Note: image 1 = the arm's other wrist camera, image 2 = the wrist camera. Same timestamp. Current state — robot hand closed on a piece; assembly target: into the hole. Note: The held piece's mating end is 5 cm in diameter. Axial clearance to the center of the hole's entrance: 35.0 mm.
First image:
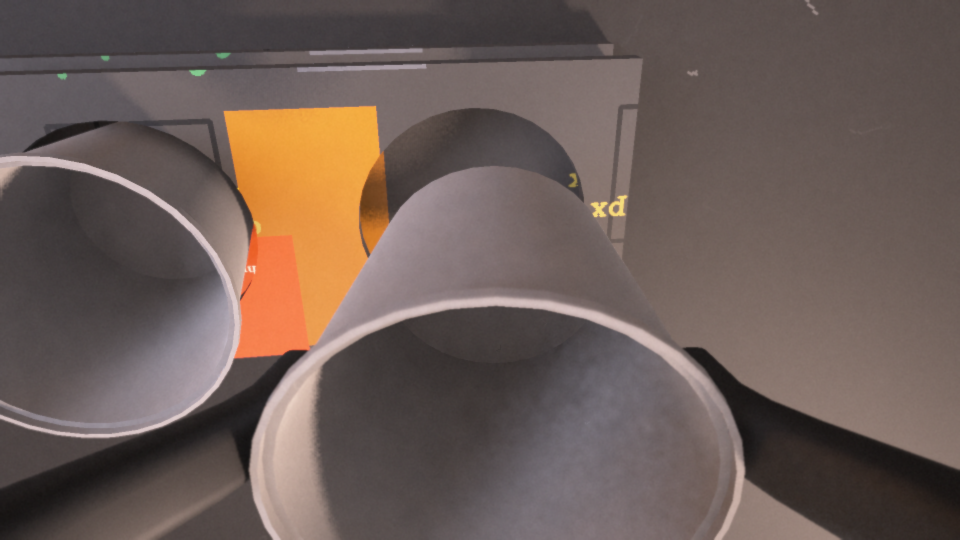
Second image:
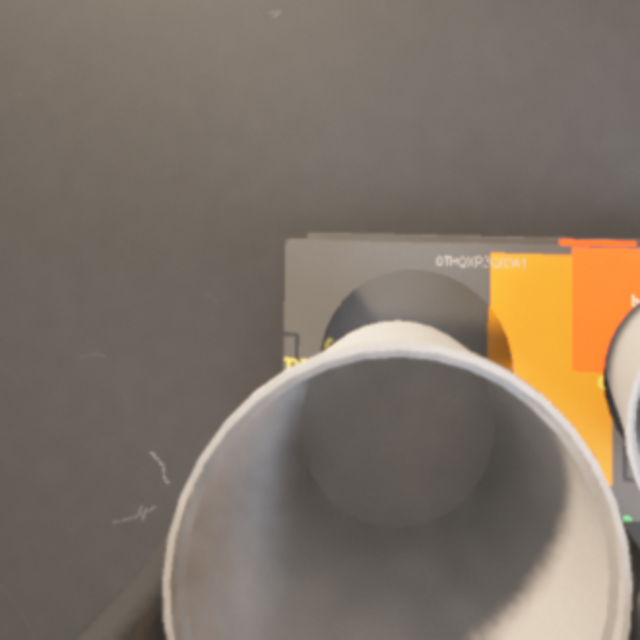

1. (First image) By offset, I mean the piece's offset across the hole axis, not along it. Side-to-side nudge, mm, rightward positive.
-1.3 mm

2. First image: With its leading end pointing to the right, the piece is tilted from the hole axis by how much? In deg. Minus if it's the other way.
8

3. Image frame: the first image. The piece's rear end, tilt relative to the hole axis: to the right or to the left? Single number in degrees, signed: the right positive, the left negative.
-8

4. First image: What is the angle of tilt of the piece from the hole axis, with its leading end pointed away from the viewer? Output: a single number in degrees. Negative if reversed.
-1

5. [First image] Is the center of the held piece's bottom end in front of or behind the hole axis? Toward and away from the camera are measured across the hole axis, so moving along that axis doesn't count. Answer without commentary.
in front

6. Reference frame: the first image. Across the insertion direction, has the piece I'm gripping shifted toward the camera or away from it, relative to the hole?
It has shifted toward the camera.
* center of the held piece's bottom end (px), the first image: [493, 273]
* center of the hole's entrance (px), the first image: [473, 220]
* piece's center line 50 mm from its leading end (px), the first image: [495, 447]
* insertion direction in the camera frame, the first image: [-0.12, -0.45, 0.89]
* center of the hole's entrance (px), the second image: [414, 367]
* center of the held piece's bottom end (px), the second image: [397, 423]
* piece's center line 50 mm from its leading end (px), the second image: [397, 543]
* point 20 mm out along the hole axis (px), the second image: [407, 391]
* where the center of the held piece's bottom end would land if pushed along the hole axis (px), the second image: [412, 375]
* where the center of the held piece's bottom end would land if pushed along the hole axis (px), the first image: [476, 211]

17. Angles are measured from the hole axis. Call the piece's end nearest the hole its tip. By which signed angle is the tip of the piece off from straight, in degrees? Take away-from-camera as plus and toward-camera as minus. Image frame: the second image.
+5°

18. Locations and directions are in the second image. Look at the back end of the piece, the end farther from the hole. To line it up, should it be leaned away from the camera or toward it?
Away
